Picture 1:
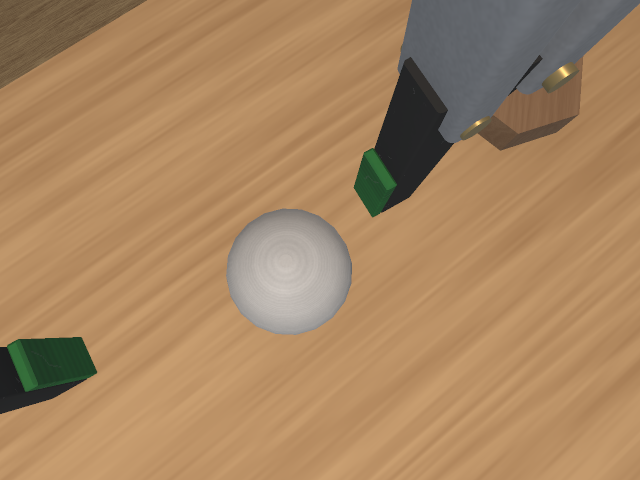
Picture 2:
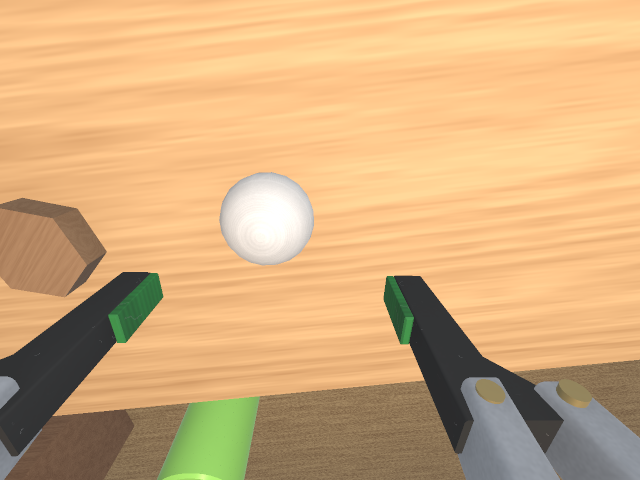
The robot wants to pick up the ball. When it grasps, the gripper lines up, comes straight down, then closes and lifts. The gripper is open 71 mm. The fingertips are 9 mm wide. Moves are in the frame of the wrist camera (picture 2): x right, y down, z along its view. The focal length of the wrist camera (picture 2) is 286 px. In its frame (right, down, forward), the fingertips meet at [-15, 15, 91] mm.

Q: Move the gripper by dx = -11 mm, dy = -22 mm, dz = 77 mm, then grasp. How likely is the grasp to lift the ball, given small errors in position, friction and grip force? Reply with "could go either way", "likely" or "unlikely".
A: likely

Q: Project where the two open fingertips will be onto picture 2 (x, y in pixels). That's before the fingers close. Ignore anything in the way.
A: [215, 225] and [336, 228]
